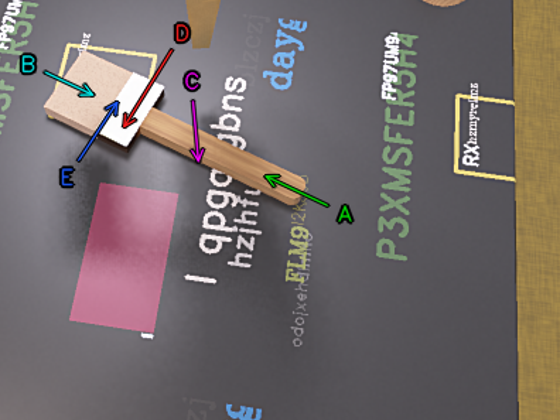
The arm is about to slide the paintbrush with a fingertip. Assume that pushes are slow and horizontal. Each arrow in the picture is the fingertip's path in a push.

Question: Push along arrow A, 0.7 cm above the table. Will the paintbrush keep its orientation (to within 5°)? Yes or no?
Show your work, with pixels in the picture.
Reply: The push goes from (327, 205) to (266, 176).
In the picture, it goes mostly left.
The center of mass is at (149, 121).
The push's line passes through the center of mass.
Pushing left, through the center of mass, slides it with almost no turn.
Answer: Yes
